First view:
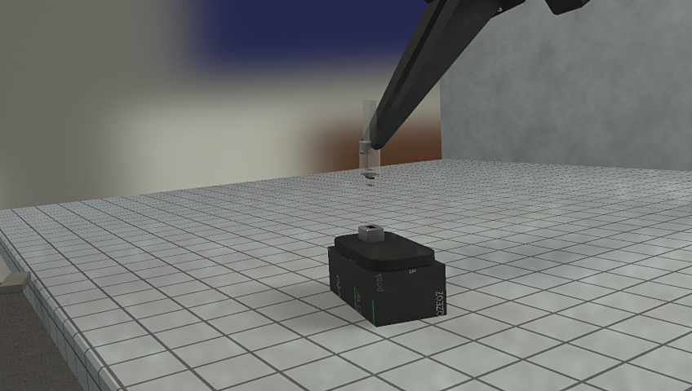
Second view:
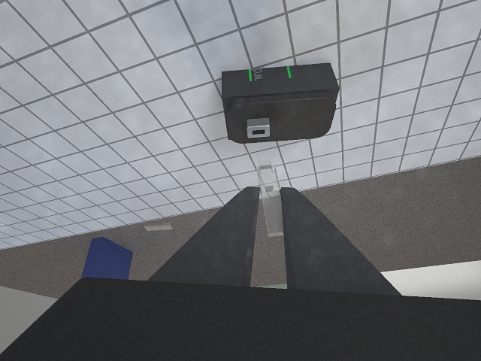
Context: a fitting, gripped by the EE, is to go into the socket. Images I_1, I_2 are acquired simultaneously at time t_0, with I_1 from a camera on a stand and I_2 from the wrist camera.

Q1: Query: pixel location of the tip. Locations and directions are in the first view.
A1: (369, 185)
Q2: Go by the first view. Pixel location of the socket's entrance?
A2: (370, 227)
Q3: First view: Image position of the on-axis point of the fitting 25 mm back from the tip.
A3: (369, 145)
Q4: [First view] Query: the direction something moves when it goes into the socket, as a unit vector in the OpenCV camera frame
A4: [0.05, 0.99, 0.14]
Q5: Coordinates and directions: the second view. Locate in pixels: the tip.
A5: (264, 161)
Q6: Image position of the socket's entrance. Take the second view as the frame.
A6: (258, 132)
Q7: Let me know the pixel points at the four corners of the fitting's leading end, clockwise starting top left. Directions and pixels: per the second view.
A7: (258, 160), (269, 159), (269, 162), (258, 163)
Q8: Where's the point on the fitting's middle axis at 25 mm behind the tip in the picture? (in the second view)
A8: (270, 192)
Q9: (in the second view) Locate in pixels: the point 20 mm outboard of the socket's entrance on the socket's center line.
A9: (260, 153)
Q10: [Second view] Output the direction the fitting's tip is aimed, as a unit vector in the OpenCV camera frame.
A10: [-0.11, -0.81, 0.57]
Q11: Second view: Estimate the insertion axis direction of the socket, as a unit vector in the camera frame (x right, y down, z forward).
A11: [-0.04, -0.83, 0.56]
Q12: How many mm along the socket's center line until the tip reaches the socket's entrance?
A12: 27.1 mm
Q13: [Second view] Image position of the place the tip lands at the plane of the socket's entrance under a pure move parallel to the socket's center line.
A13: (260, 131)
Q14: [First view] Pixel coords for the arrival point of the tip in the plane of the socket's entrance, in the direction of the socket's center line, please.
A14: (371, 227)
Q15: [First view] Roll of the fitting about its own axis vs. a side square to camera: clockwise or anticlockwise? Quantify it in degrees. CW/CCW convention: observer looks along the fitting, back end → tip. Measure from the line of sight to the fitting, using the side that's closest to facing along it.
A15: Unclear from this view: somewhere between 1° anticlockwise and 38° anticlockwise. I'd look again from closer, or from another side.
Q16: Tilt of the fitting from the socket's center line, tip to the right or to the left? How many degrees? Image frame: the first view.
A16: 2° left
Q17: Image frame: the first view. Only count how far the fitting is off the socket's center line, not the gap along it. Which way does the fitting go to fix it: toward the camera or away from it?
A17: Away from the camera, 1.6 mm.
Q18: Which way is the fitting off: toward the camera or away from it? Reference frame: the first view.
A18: Toward the camera, 1.6 mm.
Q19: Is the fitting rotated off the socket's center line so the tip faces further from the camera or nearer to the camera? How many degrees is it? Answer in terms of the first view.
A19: 4° further
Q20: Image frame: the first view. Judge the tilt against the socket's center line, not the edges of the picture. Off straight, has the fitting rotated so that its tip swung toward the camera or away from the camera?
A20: Away from the camera
